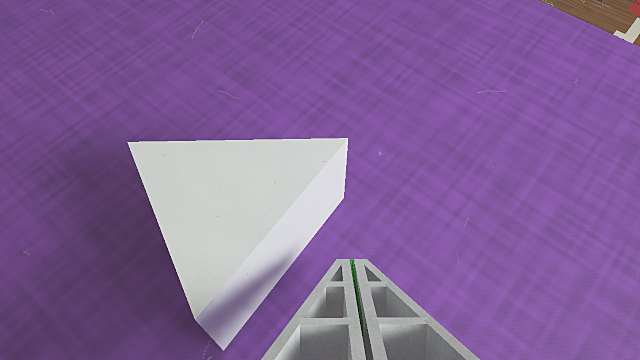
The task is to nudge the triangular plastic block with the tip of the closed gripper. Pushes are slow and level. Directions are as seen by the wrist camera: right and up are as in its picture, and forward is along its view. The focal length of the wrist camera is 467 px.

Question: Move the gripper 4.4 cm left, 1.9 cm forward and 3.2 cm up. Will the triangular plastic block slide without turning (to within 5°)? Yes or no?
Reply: No

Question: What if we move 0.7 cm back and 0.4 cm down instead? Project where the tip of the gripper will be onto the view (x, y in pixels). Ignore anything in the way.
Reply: (352, 285)
